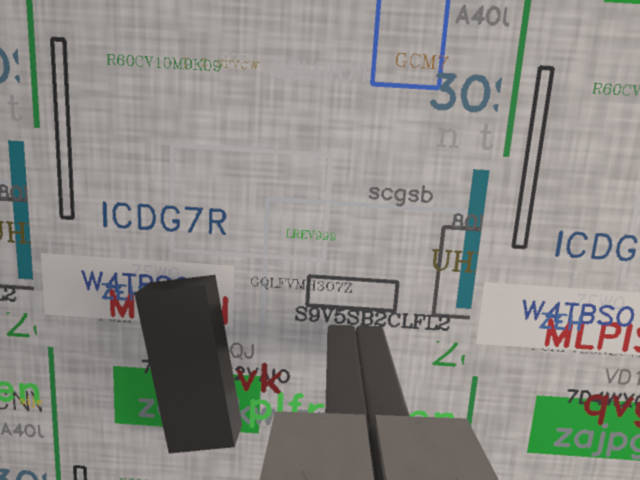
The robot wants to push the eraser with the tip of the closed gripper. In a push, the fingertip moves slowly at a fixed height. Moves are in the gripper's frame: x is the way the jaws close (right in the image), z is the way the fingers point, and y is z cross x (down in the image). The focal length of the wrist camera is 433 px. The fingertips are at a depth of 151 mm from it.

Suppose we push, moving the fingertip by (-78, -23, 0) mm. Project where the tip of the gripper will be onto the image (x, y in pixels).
(130, 275)

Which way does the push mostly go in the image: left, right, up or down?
left

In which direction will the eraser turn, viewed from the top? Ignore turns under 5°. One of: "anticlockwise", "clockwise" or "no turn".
anticlockwise
